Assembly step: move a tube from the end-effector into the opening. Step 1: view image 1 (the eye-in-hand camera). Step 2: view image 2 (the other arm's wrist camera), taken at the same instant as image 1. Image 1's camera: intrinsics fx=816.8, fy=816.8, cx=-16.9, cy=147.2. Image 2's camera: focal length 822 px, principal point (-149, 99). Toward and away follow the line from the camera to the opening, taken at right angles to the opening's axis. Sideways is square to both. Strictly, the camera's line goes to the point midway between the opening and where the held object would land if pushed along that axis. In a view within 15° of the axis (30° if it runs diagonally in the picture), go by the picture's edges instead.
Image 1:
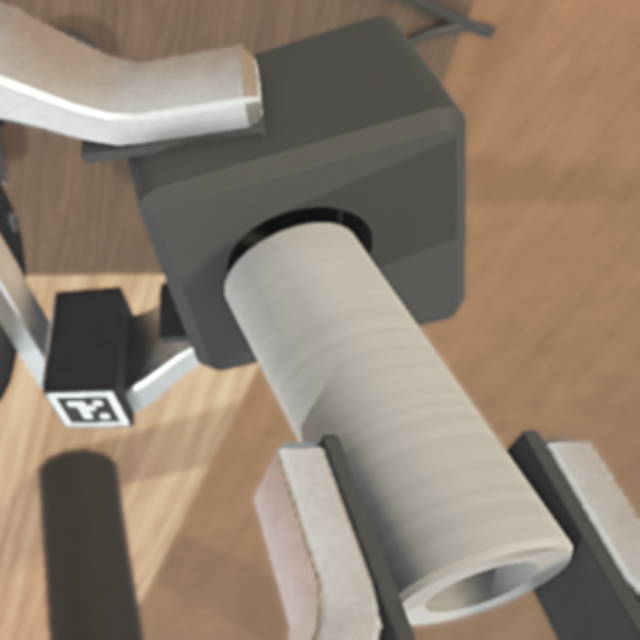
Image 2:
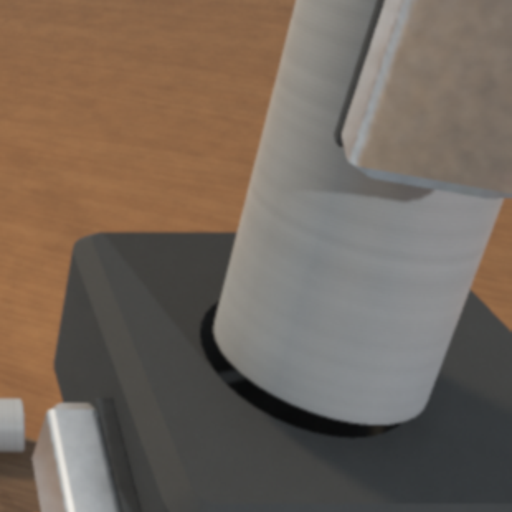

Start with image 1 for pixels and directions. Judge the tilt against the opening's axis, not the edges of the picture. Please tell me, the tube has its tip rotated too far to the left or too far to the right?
Too far to the left.
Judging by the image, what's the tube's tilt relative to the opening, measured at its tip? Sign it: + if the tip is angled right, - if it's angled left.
-7.9°
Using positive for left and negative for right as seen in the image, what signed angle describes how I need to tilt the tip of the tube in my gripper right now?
-7.9°
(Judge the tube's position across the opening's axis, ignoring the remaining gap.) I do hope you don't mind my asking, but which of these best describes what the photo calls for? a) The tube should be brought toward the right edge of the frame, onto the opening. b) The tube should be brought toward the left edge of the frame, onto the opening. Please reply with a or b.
a
